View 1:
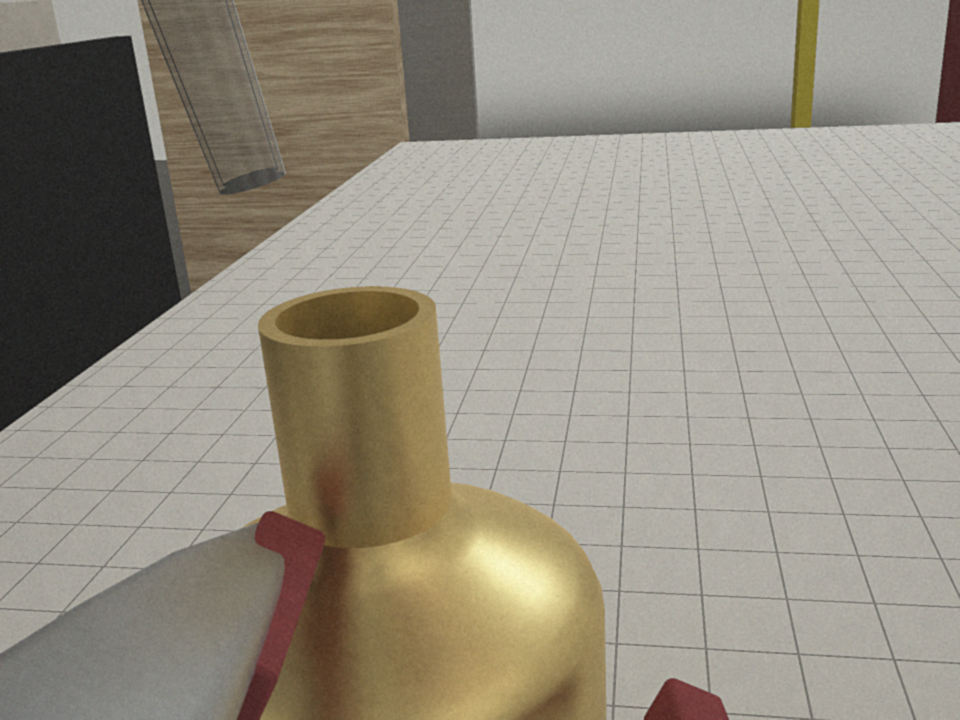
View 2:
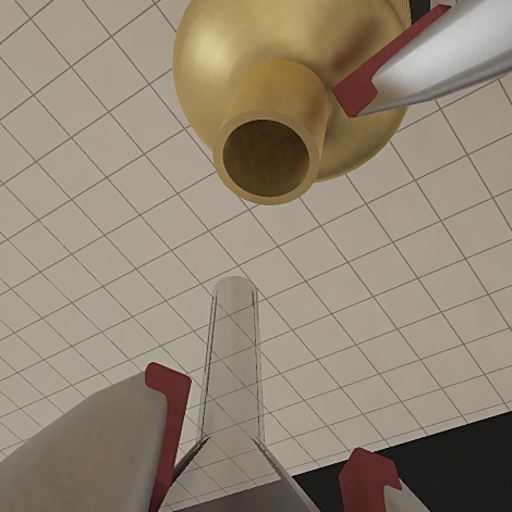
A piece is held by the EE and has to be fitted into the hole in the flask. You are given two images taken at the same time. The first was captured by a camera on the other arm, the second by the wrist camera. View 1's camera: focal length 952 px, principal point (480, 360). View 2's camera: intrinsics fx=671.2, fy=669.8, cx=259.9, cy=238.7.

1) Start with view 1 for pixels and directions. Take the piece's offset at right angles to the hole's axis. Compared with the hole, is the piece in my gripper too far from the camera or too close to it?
It's too far from the camera.

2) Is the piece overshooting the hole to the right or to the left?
left

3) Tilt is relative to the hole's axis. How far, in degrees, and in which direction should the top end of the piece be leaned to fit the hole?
11° to the right

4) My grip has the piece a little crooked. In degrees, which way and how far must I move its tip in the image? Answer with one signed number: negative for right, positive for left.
11°
